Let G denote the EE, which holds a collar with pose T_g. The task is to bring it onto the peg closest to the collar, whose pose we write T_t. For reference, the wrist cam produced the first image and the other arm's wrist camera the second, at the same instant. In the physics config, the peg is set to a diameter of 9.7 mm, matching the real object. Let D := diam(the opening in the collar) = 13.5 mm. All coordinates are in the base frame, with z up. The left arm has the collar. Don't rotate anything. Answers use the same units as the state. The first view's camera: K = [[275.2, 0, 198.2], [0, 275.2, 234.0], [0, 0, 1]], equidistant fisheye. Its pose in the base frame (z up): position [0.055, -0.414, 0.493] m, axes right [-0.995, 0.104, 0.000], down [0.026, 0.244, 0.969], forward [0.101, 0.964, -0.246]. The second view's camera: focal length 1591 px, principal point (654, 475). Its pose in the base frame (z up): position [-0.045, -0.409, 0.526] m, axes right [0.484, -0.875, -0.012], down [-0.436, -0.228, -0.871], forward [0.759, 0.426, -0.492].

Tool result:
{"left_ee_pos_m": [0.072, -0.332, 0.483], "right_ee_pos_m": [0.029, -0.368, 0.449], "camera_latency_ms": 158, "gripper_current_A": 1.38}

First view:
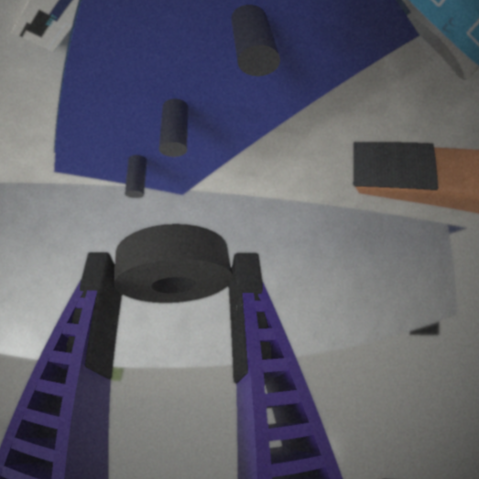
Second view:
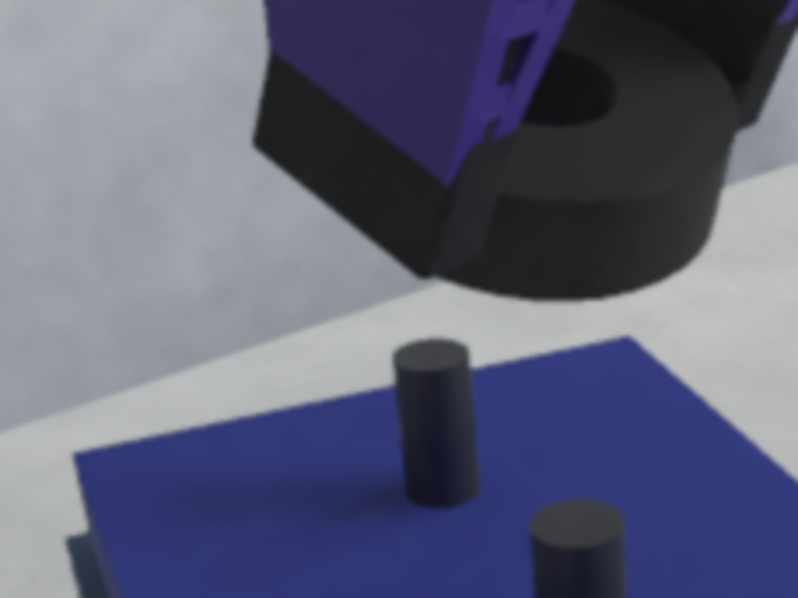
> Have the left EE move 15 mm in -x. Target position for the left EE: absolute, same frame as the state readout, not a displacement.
[0.057, -0.332, 0.483]
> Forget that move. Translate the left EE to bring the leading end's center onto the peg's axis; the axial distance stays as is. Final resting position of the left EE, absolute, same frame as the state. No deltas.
[0.072, -0.336, 0.483]
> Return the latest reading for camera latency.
158 ms
